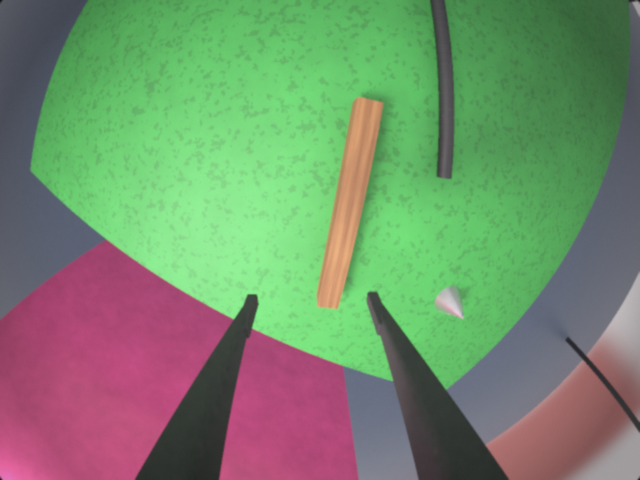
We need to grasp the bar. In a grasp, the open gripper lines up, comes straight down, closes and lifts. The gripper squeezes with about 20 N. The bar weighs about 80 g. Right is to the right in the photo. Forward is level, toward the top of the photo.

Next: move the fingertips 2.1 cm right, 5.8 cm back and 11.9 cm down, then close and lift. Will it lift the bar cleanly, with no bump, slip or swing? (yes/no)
yes

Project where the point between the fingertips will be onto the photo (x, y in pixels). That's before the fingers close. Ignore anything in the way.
(331, 278)

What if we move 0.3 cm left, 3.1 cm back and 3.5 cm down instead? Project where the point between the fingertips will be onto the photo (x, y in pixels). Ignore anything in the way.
(308, 305)

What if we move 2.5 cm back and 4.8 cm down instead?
(312, 290)
